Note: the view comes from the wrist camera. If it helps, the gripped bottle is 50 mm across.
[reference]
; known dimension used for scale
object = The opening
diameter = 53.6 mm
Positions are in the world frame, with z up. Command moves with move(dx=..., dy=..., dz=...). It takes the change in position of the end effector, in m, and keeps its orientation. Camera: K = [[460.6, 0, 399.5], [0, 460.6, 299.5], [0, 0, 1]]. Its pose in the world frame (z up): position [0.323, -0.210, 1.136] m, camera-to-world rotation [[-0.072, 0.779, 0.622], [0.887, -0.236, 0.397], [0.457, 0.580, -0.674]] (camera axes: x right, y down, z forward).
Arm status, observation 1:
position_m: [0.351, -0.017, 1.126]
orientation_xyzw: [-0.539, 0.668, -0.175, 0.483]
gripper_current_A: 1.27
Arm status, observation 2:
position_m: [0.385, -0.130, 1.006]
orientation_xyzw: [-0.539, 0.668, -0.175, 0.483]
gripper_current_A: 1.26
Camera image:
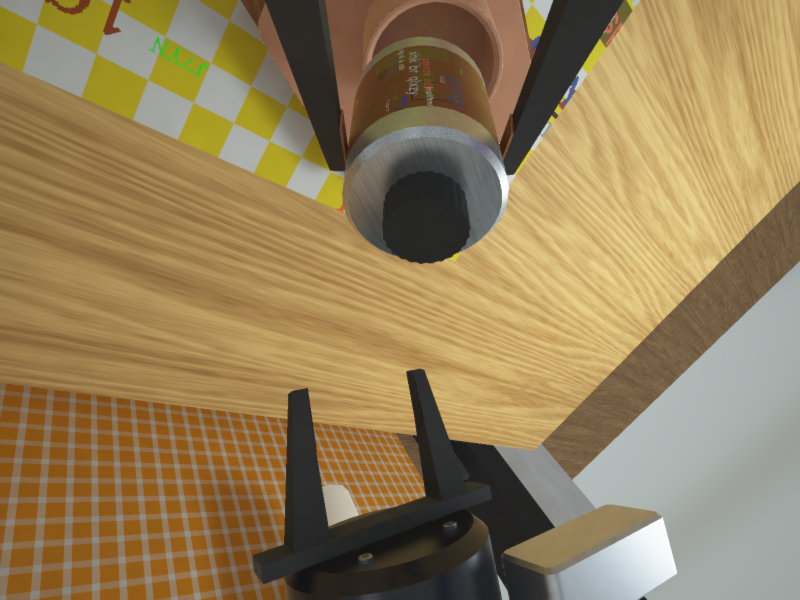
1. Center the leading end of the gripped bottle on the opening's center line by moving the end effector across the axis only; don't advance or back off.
move(dx=0.003, dy=0.007, dz=0.003)

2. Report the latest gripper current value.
1.26 A

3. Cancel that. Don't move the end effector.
move(dx=0.000, dy=0.000, dz=0.000)
